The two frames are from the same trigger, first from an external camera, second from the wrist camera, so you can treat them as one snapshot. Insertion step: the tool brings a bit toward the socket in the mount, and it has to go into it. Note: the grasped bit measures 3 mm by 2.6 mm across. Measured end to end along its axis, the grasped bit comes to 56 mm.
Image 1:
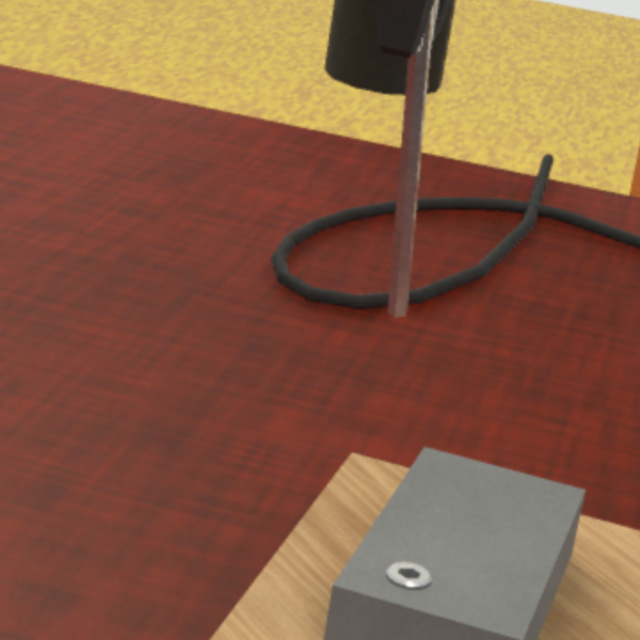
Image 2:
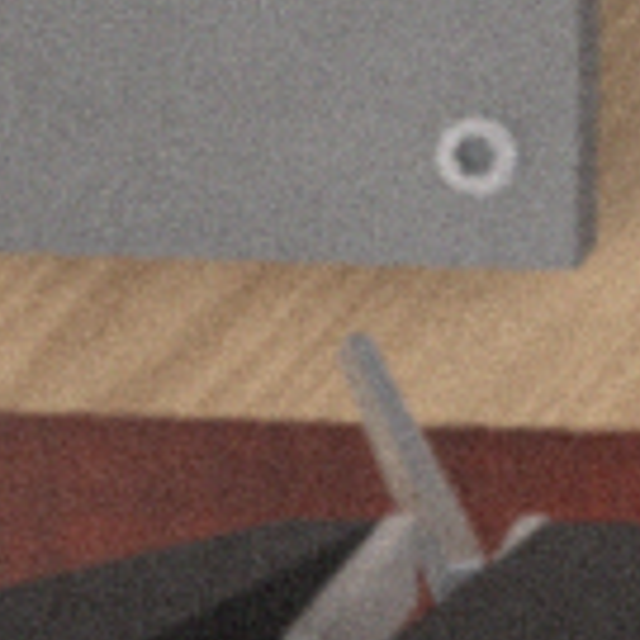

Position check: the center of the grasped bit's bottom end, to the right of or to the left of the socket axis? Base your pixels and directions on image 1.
Left

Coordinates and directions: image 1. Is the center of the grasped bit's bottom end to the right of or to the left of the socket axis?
Left

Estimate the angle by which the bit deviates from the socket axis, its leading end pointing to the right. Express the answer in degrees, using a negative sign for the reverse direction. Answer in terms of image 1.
+4

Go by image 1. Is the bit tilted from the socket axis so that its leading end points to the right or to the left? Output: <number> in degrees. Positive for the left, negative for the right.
-4

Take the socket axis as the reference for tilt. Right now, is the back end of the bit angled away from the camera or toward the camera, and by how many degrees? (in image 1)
Toward the camera, 18 degrees

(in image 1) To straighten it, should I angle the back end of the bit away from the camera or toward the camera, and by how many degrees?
Away from the camera, 18 degrees

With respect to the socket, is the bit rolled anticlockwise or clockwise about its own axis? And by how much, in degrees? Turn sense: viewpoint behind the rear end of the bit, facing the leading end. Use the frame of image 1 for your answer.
Unclear from this view: probably between 8° clockwise and 23° anticlockwise. A closer look or another angle would help.

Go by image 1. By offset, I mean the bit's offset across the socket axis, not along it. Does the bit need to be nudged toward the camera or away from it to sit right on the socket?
Toward it

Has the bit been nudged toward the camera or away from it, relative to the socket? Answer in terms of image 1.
Away from it
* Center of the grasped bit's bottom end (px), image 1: [397, 312]
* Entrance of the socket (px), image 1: [409, 572]
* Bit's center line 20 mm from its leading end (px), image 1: [406, 203]
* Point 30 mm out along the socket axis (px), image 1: [441, 398]
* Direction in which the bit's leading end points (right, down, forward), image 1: [-0.04, 0.80, 0.60]
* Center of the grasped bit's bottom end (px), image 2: [358, 352]
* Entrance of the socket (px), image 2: [474, 156]
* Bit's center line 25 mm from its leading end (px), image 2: [396, 436]
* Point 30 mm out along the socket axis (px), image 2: [395, 201]
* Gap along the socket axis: 42 mm
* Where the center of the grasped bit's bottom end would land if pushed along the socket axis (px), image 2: [475, 257]
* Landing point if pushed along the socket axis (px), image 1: [355, 557]
